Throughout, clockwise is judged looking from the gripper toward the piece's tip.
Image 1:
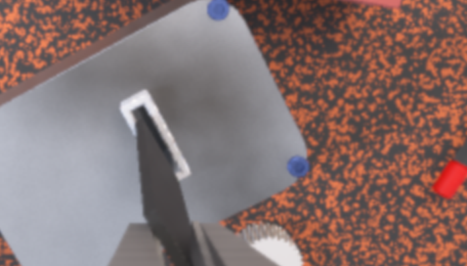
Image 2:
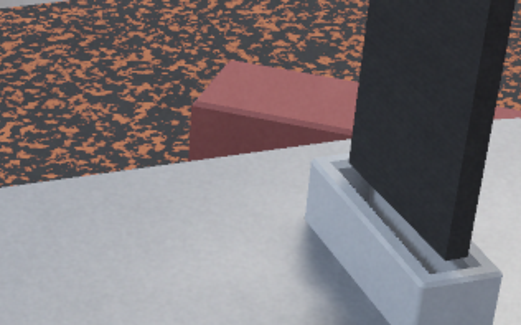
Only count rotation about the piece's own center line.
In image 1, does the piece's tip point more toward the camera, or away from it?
Away
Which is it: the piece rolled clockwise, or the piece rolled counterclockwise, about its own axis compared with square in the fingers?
Counterclockwise
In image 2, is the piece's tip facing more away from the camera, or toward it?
Away
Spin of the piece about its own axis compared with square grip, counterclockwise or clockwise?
Counterclockwise
